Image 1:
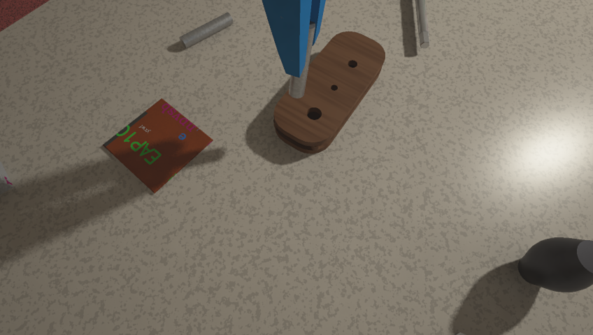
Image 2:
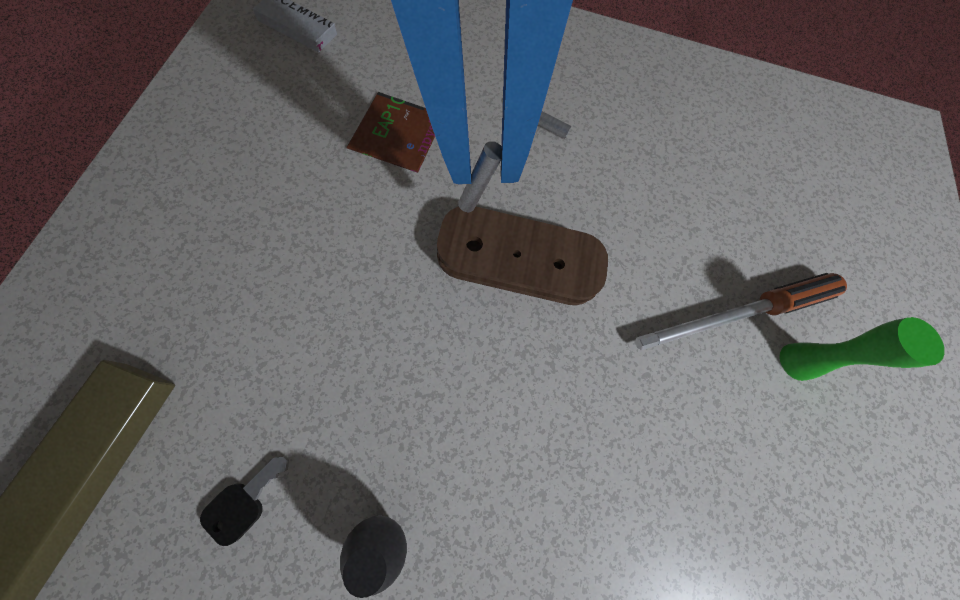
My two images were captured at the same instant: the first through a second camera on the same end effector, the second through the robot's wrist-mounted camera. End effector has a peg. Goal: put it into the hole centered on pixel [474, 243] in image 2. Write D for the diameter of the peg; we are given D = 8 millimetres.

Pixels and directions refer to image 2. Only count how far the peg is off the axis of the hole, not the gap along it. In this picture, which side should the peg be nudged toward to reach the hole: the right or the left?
It should be nudged toward the right.

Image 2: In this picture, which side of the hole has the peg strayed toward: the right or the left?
It has strayed toward the left.

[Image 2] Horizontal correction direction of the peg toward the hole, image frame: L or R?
R

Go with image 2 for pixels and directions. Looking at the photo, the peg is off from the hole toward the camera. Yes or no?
No

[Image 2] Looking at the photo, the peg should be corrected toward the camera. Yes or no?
Yes

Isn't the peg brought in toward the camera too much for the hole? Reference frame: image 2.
No

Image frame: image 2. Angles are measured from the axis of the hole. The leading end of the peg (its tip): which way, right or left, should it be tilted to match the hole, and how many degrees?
Right, 11.6°

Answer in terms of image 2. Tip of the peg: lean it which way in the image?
Right
